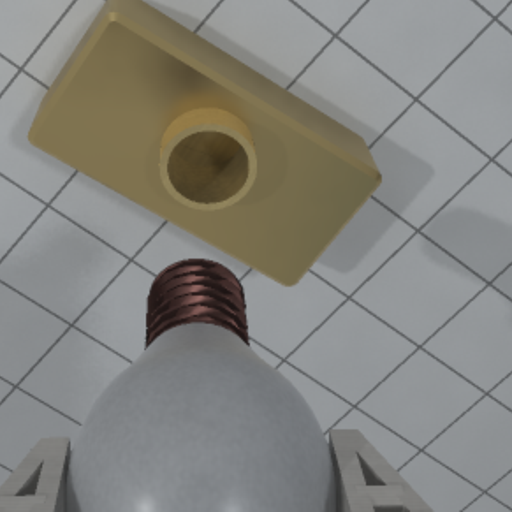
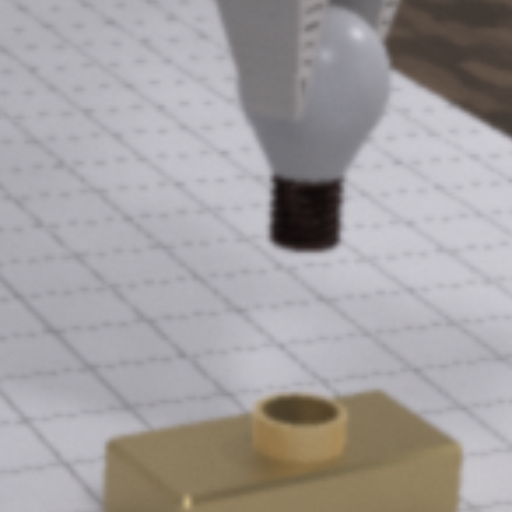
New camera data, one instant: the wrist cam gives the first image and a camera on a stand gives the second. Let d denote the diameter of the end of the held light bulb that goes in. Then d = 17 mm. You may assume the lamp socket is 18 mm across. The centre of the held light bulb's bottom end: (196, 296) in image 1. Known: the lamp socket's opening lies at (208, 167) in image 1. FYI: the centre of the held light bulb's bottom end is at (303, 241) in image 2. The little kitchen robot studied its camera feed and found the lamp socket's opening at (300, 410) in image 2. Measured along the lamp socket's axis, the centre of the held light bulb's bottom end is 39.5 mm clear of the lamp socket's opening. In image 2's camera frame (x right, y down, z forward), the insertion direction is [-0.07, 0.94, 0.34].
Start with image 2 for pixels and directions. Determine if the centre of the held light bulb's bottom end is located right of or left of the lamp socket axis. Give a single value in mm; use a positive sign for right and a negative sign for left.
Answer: -1.5

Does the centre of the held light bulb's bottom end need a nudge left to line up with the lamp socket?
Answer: No

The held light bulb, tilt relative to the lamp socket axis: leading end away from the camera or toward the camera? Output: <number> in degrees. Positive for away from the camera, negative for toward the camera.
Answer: 0

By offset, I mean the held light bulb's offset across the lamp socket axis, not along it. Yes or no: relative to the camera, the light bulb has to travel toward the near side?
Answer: Yes

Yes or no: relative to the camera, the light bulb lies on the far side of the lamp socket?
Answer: Yes

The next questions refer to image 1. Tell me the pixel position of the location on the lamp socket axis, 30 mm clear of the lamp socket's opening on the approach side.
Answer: (213, 248)

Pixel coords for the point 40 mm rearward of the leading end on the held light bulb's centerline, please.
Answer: (201, 502)

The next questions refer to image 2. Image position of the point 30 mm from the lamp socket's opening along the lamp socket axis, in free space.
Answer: (307, 287)

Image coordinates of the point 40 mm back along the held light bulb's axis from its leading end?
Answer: (314, 70)

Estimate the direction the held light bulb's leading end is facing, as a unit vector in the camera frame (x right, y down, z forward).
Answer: [-0.07, 0.94, 0.34]

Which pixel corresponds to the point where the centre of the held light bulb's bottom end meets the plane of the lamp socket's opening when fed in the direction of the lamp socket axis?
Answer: (294, 402)

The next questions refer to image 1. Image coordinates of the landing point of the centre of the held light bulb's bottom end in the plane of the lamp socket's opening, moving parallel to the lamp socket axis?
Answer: (193, 180)

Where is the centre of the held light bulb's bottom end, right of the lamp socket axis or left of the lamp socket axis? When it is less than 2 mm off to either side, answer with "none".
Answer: Left

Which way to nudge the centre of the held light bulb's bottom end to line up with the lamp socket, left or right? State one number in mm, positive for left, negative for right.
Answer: -3.5
